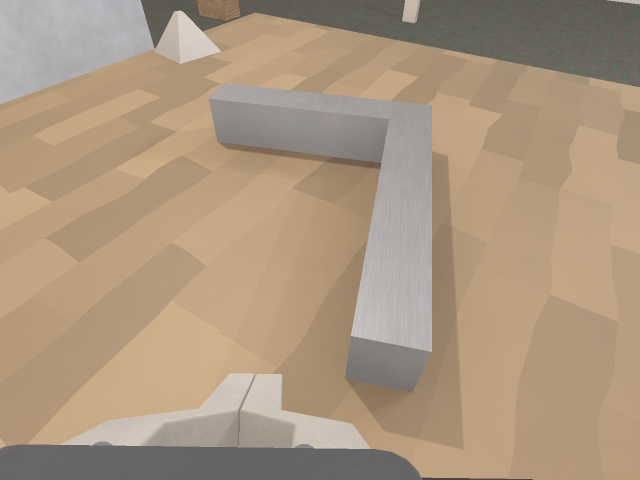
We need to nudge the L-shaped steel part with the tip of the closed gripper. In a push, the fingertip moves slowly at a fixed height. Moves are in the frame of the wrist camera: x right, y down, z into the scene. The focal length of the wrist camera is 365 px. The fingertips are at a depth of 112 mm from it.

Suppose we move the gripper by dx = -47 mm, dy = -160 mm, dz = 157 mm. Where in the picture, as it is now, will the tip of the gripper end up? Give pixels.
(229, 86)

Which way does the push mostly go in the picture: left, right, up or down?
up

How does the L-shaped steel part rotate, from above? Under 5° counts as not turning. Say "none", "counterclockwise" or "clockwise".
clockwise
